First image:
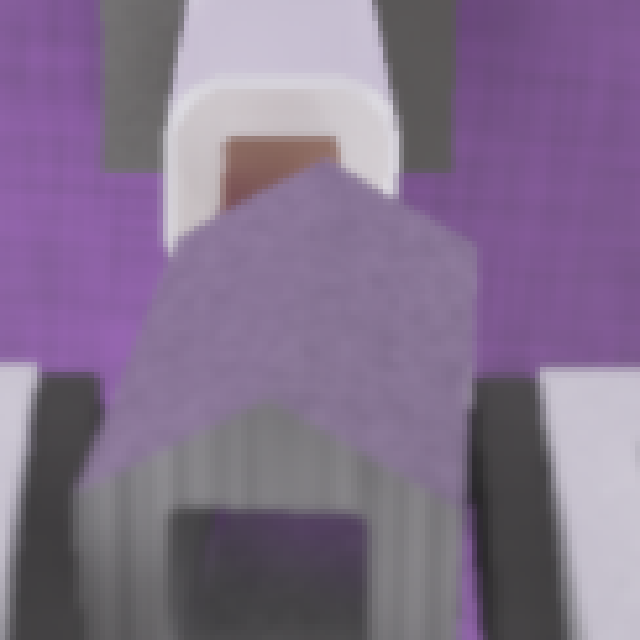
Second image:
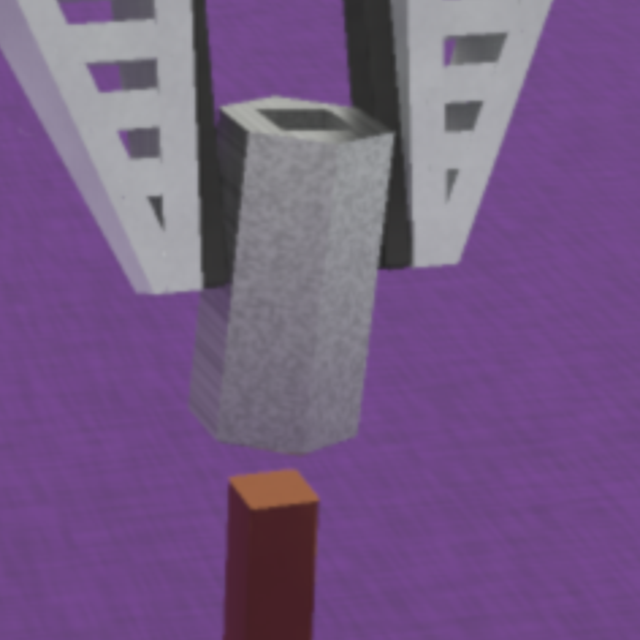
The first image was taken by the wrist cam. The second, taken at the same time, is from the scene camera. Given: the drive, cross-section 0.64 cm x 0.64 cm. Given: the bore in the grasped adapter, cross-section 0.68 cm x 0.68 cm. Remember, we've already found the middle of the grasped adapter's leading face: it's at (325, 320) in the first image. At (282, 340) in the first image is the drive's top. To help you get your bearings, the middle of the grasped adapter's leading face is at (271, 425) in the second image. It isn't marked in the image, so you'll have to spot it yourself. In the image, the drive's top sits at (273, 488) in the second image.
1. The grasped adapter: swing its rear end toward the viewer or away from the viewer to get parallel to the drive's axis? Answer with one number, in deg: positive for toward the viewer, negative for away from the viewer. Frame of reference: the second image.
5
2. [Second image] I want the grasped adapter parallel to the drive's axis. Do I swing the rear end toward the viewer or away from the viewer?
Toward
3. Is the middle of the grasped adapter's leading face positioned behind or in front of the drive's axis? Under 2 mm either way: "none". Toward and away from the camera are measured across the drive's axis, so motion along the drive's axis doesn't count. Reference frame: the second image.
In front
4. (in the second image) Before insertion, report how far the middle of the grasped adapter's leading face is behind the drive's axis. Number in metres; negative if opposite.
-0.0039
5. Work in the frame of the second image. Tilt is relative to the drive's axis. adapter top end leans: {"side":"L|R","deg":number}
{"side":"R","deg":4}
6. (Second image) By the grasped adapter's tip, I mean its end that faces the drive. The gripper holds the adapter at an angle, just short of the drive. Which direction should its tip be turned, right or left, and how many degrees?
Right, 4 degrees
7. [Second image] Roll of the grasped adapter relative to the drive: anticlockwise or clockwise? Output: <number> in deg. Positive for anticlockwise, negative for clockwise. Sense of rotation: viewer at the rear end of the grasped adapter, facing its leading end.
0
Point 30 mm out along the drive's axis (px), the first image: (286, 607)
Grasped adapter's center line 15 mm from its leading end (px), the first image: (296, 461)
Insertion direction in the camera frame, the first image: [0.02, -0.32, 0.95]
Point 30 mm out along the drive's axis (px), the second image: (287, 161)
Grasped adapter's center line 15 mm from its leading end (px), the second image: (290, 255)
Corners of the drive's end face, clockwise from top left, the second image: (227, 477), (295, 468), (321, 500), (251, 509)
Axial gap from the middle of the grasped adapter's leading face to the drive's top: 0.0078 m
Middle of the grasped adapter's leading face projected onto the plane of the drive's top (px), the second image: (268, 508)
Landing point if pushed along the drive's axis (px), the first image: (322, 268)
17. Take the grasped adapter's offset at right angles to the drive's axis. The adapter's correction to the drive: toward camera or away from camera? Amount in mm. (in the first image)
Away from camera, 3.4 mm.
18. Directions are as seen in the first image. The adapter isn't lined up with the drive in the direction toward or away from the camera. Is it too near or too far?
Too near
